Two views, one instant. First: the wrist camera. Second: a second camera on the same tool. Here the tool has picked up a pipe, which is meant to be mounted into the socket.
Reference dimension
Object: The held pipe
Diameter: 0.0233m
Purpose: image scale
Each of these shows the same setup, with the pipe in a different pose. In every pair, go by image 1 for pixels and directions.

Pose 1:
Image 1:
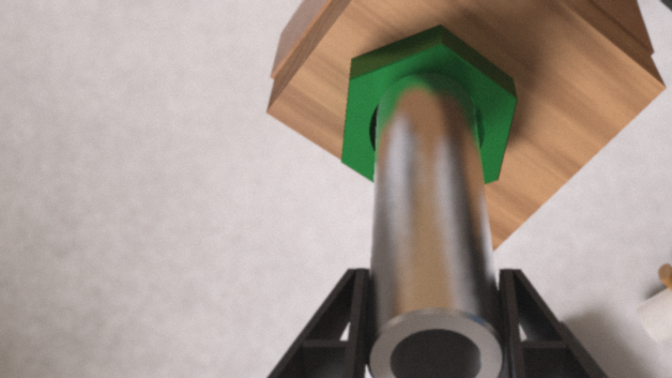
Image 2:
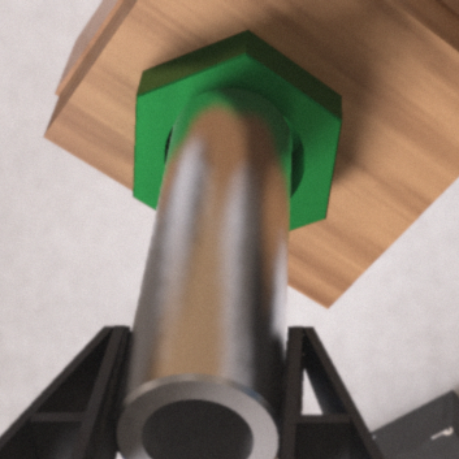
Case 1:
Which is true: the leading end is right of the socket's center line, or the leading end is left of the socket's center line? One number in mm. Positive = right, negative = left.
0

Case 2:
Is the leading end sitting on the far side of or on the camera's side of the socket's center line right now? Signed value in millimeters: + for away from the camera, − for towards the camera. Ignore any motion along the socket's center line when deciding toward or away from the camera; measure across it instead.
-4

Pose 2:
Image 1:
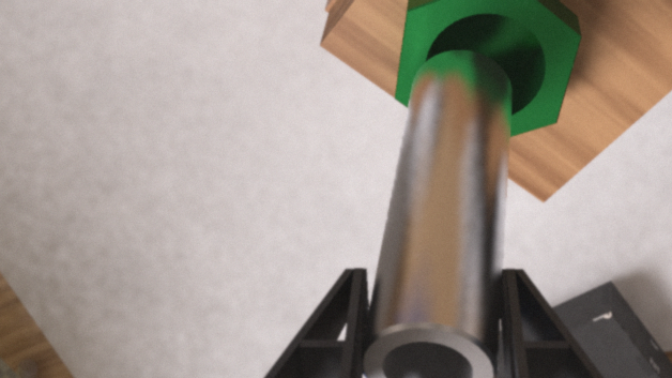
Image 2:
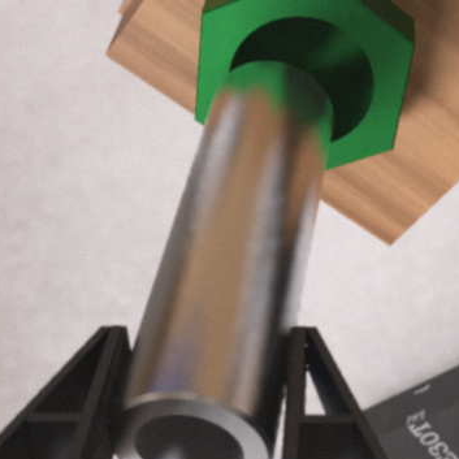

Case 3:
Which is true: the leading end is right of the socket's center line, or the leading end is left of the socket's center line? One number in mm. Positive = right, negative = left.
-5

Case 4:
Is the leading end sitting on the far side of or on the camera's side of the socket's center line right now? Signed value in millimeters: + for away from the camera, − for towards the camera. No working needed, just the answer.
+4

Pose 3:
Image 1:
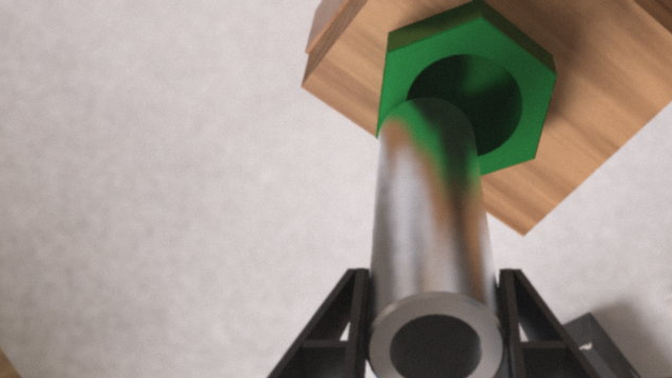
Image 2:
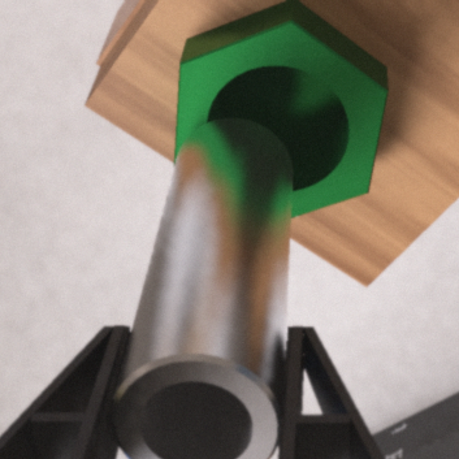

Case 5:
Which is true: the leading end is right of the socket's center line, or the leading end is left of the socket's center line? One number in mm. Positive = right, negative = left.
-9

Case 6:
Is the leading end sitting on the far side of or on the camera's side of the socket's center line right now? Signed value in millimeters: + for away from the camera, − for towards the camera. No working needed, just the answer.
+8

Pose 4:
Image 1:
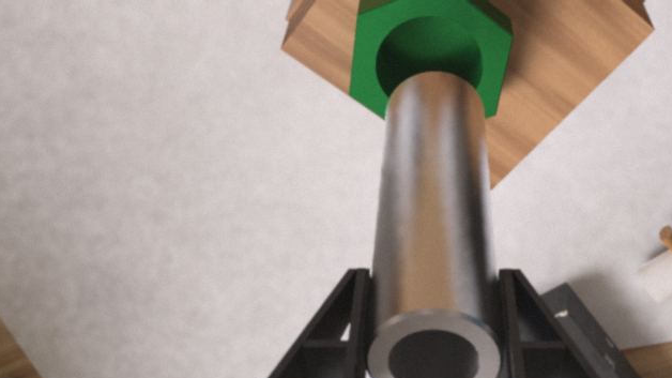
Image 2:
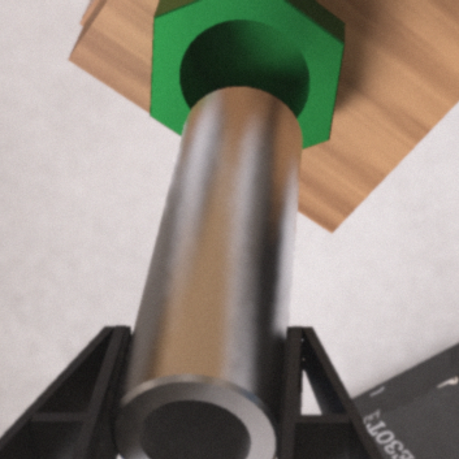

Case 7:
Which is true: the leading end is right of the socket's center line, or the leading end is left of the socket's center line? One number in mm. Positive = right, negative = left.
+2

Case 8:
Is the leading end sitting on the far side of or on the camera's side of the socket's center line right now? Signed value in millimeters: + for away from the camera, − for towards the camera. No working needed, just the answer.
0

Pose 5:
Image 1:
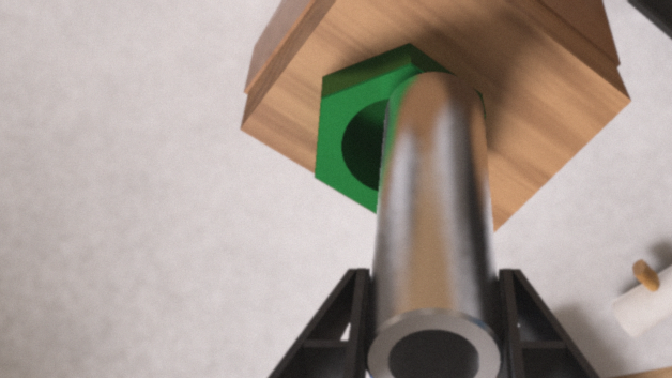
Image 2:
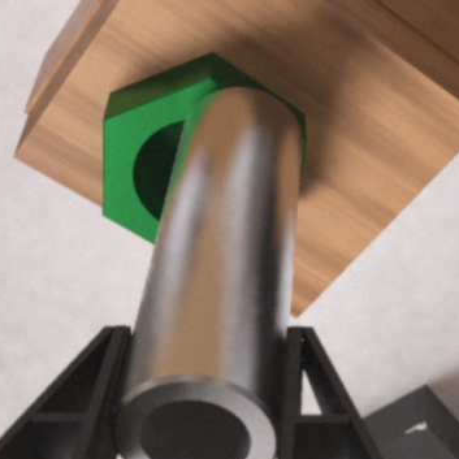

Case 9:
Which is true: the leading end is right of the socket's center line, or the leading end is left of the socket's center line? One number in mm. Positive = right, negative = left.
+9

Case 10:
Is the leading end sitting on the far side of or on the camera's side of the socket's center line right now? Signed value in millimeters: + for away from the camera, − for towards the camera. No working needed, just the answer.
-9
